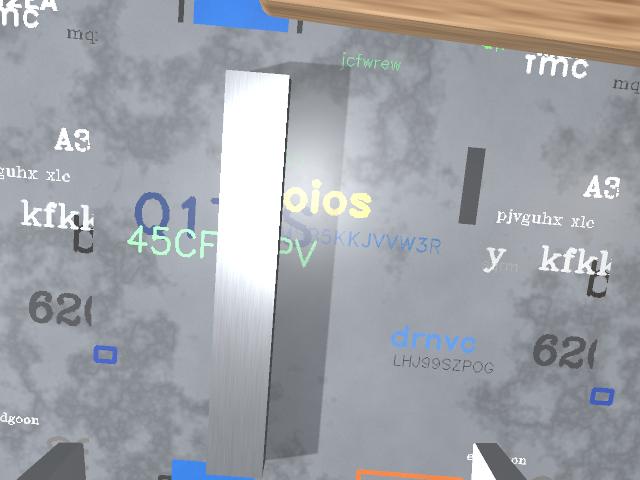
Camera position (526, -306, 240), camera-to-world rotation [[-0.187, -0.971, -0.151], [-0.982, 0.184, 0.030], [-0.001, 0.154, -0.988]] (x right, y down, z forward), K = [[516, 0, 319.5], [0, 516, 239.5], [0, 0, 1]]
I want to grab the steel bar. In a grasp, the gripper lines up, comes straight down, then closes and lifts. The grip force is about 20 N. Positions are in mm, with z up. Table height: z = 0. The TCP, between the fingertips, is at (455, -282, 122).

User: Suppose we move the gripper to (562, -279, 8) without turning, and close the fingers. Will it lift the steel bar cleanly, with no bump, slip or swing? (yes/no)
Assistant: no
